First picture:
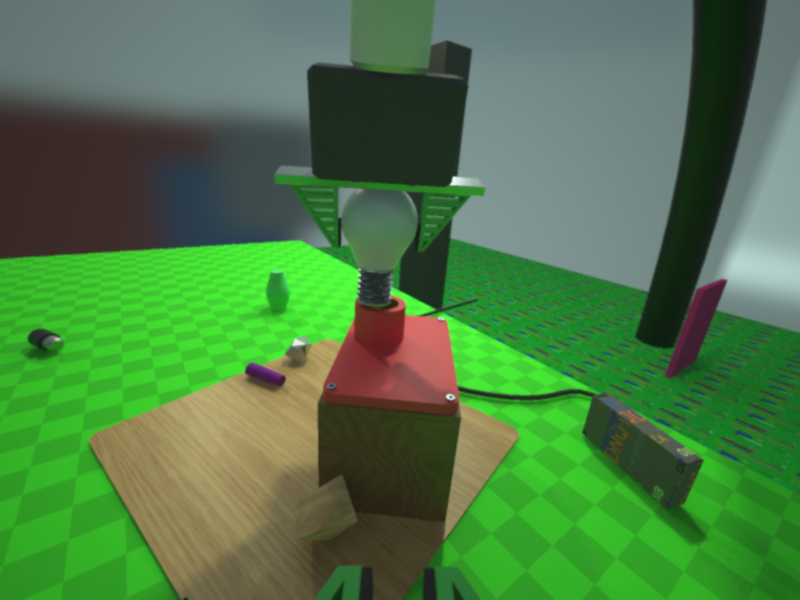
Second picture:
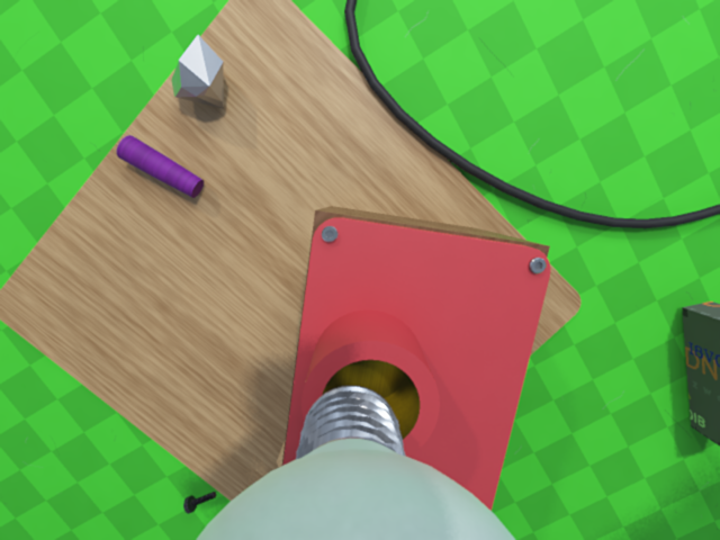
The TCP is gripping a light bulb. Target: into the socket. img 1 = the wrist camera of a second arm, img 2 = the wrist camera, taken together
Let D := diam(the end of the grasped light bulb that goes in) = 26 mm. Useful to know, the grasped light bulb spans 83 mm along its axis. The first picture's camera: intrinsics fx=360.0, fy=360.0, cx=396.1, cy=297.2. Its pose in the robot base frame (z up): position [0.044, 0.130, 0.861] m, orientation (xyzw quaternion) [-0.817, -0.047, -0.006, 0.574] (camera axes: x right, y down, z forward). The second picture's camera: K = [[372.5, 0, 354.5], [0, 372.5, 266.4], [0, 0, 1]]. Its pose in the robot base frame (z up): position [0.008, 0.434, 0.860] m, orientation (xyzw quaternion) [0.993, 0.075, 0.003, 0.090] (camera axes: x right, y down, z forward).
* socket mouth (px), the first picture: [380, 302]
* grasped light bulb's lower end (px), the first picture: [373, 301]
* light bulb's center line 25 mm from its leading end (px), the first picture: [376, 267]
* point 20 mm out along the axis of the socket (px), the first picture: [381, 276]
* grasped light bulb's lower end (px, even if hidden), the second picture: [350, 428]
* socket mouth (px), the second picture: [370, 406]
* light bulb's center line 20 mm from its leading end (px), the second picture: [351, 478]
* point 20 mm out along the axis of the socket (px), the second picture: [373, 455]
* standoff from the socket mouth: 2.6 mm
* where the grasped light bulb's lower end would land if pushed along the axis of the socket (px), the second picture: [350, 422]
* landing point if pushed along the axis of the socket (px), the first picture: [373, 304]
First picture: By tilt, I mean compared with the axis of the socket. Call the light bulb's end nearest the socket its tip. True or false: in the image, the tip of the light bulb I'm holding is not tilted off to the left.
False
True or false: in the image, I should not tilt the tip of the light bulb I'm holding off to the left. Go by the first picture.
True
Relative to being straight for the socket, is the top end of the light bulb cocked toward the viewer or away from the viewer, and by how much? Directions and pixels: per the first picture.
Away from the viewer, 4°
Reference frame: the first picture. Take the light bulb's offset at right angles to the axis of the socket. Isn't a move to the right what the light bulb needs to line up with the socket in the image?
Yes
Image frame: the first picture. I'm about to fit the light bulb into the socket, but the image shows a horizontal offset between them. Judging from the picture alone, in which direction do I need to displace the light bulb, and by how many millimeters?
Right, 5.2 mm.
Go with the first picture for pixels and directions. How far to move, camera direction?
5.3 mm away from the camera.
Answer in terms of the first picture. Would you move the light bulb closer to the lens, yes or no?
No
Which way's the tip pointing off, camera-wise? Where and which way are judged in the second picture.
Away from the camera.
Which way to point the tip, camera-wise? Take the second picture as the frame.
Toward the camera.
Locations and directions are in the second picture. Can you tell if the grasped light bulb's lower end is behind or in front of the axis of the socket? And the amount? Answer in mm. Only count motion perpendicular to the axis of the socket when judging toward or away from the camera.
5.0 mm behind
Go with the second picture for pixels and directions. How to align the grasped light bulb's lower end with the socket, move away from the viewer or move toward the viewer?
toward
